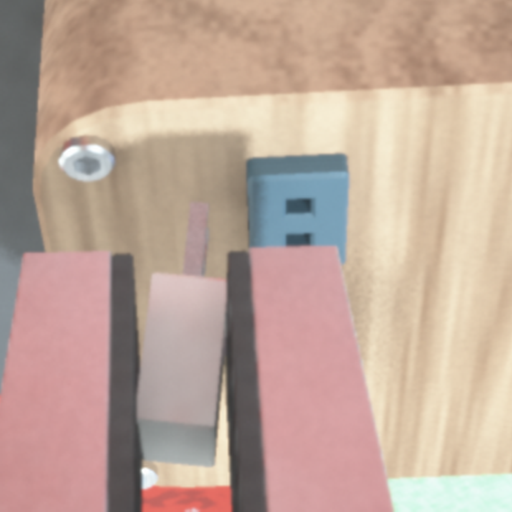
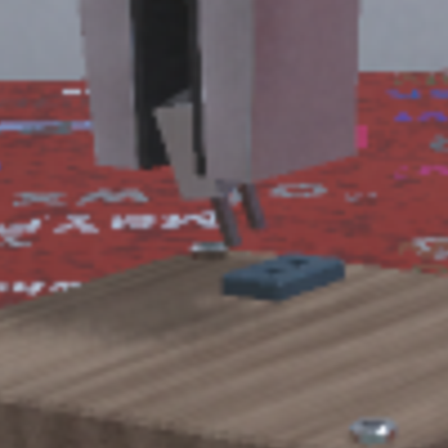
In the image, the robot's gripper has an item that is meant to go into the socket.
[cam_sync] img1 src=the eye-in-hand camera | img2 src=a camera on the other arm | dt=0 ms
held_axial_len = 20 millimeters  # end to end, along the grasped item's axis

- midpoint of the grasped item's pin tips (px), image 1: (200, 218)
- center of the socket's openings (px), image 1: (298, 226)
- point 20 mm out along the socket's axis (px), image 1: (319, 432)
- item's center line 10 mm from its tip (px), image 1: (188, 330)
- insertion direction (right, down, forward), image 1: [-0.01, -0.70, 0.71]
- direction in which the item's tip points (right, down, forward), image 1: [0.11, -0.84, 0.53]
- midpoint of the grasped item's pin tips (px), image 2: (246, 237)
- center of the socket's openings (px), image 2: (282, 266)
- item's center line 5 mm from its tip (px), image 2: (234, 200)
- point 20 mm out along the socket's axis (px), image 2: (276, 103)
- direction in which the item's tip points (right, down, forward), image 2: [0.24, 0.91, 0.34]
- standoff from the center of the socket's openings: 1.9 mm
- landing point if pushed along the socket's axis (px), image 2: (247, 252)
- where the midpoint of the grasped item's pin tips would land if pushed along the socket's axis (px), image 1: (199, 201)

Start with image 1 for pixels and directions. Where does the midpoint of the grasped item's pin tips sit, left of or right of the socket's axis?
left

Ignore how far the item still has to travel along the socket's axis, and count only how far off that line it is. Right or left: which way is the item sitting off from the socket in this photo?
left

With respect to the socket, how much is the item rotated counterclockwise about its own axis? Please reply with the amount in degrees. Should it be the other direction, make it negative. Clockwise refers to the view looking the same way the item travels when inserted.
-2

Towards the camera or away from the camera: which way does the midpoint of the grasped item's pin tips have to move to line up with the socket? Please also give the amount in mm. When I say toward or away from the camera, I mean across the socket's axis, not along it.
4.5 mm away

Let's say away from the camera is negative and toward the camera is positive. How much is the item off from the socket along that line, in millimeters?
+4.5 mm

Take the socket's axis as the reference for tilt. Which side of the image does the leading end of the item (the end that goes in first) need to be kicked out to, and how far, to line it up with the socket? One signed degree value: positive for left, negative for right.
8°

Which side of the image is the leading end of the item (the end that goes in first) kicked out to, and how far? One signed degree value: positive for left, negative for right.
-8°

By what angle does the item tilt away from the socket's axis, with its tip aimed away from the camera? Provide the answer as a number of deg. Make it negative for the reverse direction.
-13

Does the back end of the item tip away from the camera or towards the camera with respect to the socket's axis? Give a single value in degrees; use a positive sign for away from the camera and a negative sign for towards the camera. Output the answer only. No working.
13
